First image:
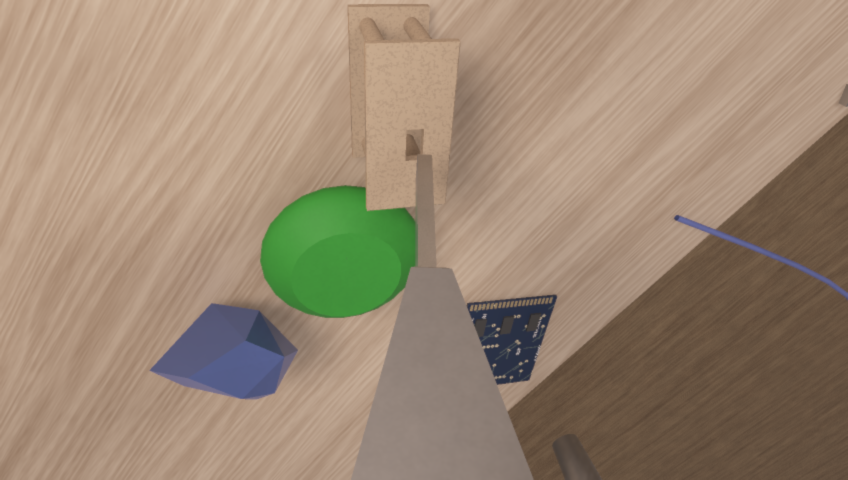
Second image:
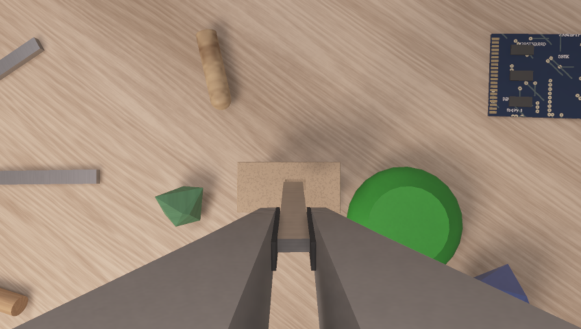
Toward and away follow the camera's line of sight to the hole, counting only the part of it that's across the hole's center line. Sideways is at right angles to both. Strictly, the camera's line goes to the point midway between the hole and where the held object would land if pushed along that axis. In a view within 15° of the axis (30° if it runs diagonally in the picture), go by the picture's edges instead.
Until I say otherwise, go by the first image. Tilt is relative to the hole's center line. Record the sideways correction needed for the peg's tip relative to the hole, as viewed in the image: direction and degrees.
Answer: Left, 13.6°
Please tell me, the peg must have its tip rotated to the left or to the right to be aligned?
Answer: To the left.
